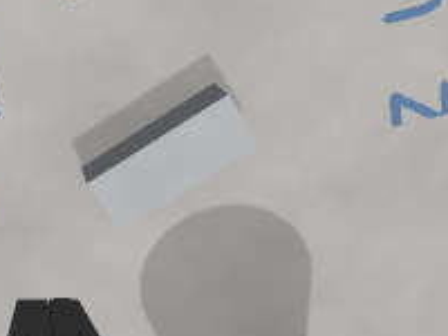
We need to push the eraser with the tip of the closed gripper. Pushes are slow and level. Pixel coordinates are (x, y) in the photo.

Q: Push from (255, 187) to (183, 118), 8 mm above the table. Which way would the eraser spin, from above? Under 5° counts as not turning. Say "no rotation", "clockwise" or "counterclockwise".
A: counterclockwise
